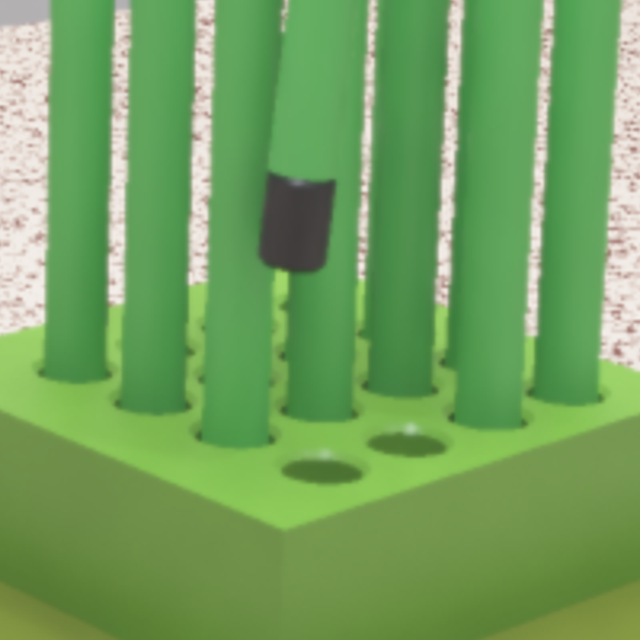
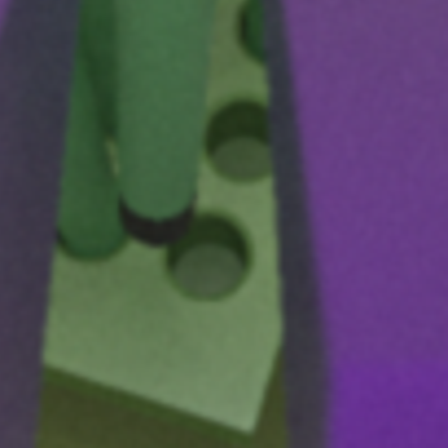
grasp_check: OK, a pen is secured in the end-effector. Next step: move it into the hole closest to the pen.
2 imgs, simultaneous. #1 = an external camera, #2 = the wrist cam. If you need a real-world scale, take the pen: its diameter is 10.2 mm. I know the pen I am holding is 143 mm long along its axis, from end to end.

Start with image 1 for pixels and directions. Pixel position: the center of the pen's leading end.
[291, 266]
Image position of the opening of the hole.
[322, 466]
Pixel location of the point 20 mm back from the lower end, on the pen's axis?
[307, 134]
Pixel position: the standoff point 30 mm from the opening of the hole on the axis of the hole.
[329, 273]
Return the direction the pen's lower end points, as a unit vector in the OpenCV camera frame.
[-0.09, 0.98, 0.19]
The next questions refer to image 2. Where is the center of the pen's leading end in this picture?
[156, 211]
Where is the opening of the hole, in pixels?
[207, 253]
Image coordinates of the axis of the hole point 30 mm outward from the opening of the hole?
[204, 212]
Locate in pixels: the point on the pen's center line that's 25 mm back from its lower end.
[159, 152]
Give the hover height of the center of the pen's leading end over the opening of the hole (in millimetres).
30.0
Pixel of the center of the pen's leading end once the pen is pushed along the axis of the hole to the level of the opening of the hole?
[164, 252]
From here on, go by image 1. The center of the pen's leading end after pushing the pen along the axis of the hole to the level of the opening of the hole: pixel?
[284, 457]
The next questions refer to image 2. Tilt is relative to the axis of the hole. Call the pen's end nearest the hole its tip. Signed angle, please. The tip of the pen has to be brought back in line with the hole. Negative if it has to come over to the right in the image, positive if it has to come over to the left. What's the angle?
-3°
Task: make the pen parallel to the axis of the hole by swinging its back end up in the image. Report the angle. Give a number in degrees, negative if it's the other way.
-5
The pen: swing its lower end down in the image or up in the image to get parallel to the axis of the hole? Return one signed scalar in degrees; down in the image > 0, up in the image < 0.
-5
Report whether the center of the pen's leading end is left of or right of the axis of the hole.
left
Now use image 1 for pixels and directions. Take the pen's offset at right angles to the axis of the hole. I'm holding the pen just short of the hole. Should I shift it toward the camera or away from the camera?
I should shift it toward the camera.
